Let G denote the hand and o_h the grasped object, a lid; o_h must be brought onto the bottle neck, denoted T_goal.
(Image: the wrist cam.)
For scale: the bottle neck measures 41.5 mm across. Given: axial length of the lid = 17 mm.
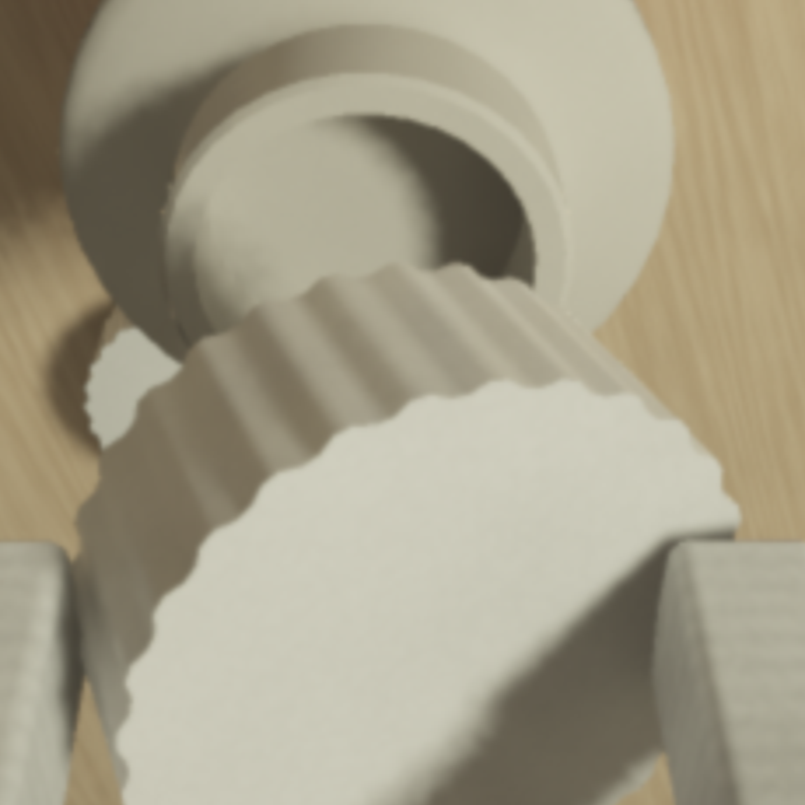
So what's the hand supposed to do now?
Tilt the lid's tail end 21 degrees left and 3 degrees to the far side, pivoting on its leading end. Move the lid 2.8 mm to the near side. Then slide it straight on.
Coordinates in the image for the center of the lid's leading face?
(365, 530)
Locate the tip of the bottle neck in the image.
(365, 269)
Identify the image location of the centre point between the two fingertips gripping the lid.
(368, 602)
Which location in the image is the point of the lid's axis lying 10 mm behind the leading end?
(414, 610)
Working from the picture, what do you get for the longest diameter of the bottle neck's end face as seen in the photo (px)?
400
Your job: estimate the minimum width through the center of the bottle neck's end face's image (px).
345
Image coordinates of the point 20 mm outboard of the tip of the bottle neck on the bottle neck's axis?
(364, 385)
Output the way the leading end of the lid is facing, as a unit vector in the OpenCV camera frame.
[-0.36, -0.41, 0.84]
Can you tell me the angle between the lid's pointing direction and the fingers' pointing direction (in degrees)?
24
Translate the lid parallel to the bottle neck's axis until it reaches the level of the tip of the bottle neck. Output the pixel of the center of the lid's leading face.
(367, 294)
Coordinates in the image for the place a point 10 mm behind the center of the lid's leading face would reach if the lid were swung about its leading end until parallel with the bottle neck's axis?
(364, 621)
